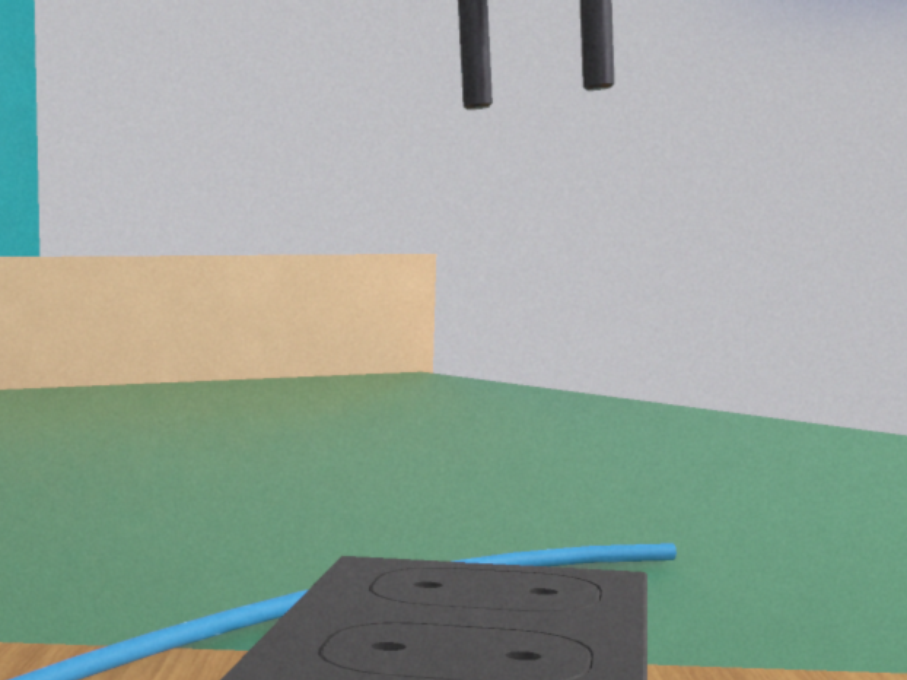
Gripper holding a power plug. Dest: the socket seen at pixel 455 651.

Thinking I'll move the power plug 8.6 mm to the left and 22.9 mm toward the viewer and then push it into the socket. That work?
No. Tilt the power plug's upper end 5° to the right, pivoting on its tip. Turn it 22° anticlockwise, as seen from its upper end. Then make that move, and guide it straight in.

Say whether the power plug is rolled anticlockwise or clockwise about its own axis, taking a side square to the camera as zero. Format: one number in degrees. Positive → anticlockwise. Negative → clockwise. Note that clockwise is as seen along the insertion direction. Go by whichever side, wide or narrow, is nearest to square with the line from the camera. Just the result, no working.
-26

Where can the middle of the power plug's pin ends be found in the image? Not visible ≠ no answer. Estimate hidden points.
(536, 99)

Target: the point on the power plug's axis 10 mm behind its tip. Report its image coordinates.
(533, 27)

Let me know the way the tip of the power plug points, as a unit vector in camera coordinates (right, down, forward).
[0.08, 0.98, 0.17]

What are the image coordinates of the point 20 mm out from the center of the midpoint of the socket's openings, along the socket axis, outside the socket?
(459, 512)

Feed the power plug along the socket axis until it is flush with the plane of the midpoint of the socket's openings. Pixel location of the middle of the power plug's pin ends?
(515, 616)

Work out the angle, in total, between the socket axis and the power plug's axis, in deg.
5°
